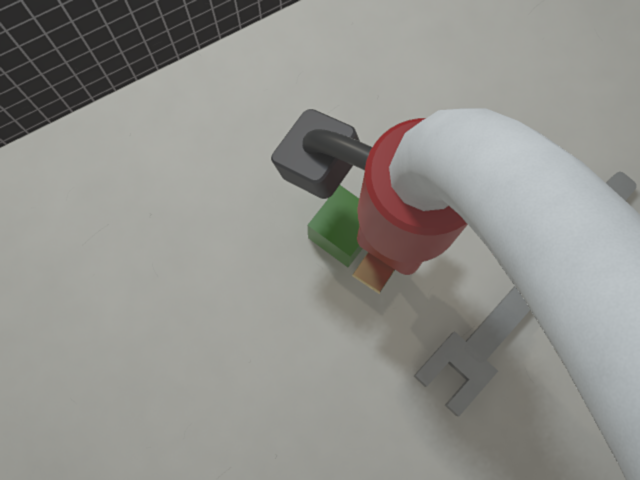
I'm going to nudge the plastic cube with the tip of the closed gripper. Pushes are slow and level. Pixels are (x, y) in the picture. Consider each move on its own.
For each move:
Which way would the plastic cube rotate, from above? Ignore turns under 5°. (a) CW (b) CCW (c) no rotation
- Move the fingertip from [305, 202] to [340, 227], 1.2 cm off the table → c
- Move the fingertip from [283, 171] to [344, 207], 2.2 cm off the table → a
